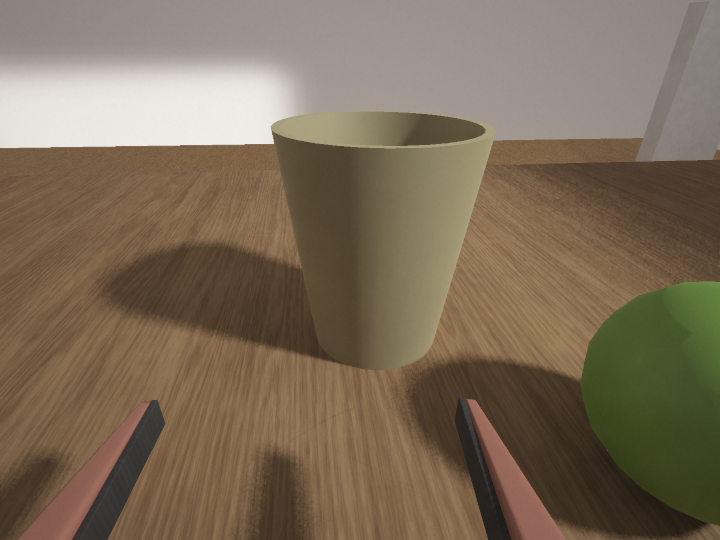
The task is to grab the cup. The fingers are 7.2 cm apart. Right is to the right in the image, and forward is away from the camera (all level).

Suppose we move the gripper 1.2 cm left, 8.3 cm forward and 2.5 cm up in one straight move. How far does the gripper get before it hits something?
About 5.9 cm

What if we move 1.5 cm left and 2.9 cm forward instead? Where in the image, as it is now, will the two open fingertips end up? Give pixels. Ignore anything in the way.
(154, 335) and (388, 334)

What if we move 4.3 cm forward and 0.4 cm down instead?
(219, 321) and (428, 320)
